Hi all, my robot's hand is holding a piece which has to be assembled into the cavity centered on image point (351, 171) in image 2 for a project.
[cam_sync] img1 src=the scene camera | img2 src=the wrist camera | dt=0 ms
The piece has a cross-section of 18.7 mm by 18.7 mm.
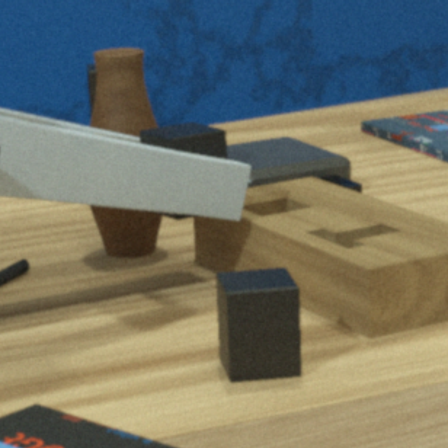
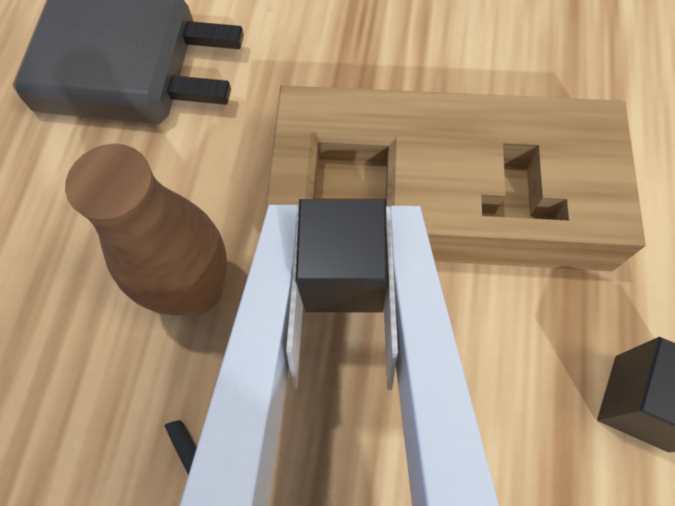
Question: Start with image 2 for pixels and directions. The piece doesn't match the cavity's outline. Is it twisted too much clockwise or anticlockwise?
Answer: anticlockwise
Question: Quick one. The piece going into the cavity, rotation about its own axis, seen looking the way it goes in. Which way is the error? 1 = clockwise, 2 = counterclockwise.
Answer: 2
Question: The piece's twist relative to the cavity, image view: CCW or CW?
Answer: CCW
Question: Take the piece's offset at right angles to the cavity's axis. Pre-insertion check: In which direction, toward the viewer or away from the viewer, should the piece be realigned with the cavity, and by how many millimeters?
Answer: Away from the viewer, 30.8 mm
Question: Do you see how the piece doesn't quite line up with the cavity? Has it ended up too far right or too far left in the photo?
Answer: It's ended up too far left.
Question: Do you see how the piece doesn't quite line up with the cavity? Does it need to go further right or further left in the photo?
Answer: It needs to go further right.
